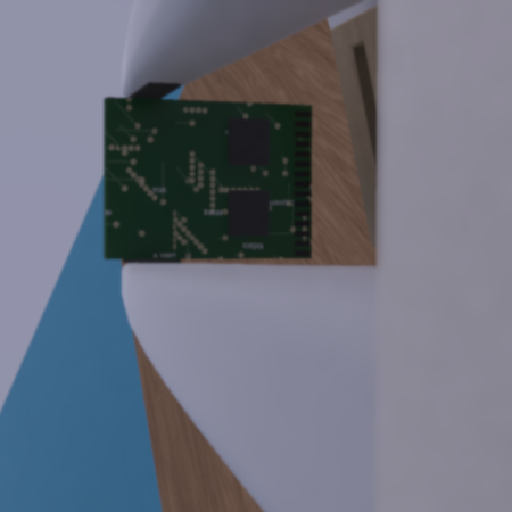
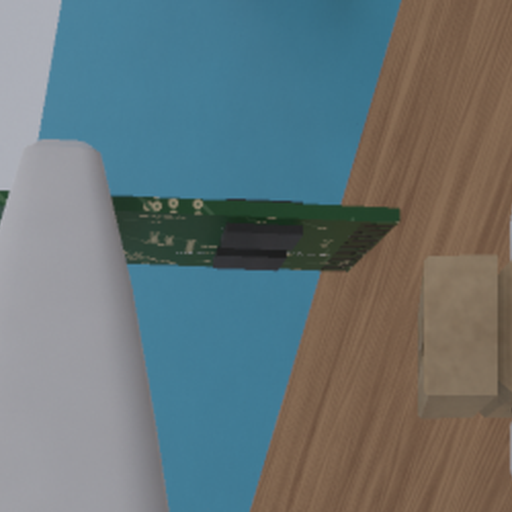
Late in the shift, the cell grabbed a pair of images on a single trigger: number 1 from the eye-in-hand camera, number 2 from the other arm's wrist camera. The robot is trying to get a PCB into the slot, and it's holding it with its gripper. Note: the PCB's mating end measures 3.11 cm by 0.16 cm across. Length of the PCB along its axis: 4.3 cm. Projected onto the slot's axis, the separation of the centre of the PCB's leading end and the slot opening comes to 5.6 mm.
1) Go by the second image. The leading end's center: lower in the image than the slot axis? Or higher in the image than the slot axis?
Higher
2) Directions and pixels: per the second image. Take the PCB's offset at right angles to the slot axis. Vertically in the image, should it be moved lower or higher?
Lower
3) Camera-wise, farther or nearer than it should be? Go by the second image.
Farther
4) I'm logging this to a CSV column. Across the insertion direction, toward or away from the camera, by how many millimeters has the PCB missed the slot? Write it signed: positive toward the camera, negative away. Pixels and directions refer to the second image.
-9
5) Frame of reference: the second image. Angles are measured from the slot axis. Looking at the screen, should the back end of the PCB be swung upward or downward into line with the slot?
downward
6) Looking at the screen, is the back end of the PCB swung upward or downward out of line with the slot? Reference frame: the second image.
upward
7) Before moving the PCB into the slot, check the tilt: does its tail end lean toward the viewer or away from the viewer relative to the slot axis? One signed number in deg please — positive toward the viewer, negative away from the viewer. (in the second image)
12
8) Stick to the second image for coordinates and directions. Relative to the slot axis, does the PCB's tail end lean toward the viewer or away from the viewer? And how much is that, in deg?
Toward, 12°
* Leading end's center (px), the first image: (310, 182)
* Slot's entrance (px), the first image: (373, 133)
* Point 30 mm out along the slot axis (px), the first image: (226, 164)
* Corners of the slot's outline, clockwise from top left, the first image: (351, 47), (362, 42), (395, 219), (383, 219)
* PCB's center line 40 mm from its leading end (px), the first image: (121, 179)
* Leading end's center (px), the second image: (372, 243)
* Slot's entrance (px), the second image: (420, 349)
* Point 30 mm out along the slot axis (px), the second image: (158, 351)
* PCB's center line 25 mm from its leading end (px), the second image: (160, 234)
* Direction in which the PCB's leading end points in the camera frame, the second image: [0.99, 0.01, 0.14]
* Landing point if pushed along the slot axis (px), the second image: (419, 242)
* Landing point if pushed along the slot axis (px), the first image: (334, 176)
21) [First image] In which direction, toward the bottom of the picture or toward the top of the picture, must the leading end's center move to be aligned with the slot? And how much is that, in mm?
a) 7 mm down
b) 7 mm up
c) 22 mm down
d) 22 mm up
b
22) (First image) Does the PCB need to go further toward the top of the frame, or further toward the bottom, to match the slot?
Further toward the top
